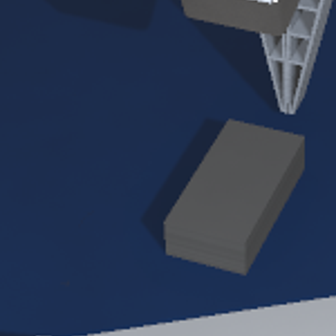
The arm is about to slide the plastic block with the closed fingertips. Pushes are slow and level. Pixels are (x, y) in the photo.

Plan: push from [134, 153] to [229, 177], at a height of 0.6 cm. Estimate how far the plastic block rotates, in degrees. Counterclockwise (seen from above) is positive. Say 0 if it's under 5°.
-12
